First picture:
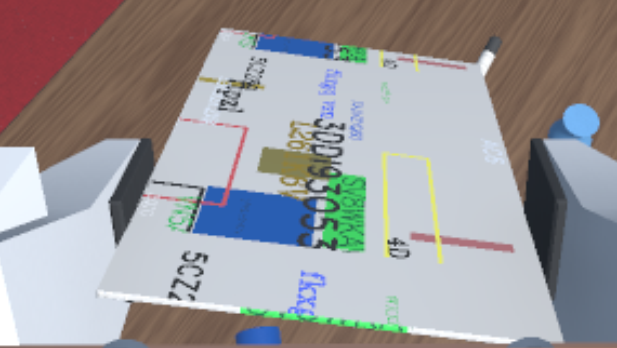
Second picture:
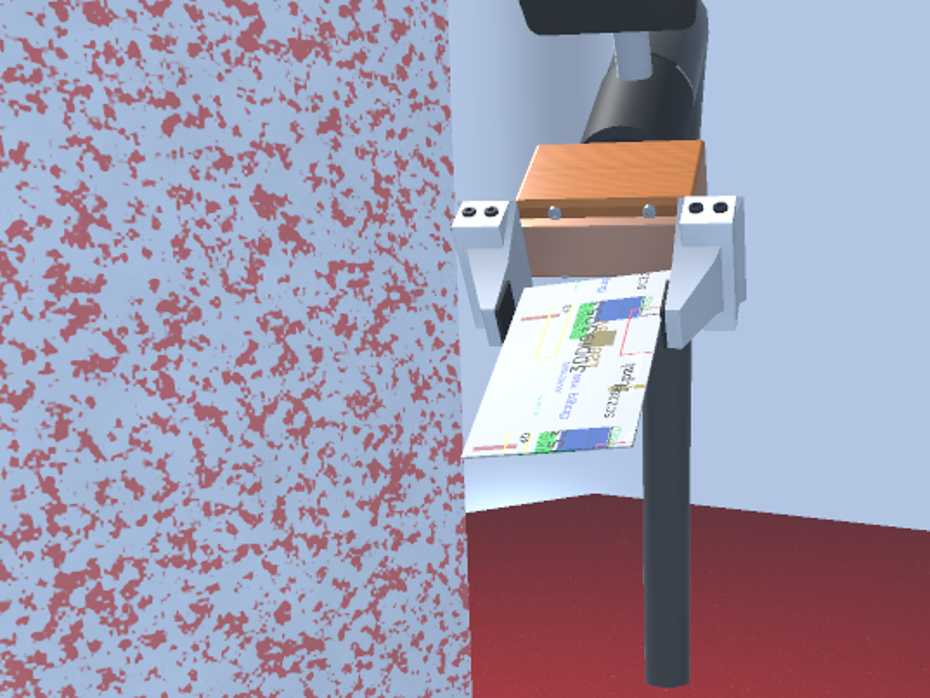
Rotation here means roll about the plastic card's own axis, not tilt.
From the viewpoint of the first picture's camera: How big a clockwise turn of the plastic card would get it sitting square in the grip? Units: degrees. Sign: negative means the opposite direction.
-8
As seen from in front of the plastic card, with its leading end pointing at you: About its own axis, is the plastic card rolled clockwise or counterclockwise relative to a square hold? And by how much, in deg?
counterclockwise, 8°
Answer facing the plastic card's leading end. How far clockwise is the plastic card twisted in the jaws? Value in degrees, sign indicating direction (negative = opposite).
-8
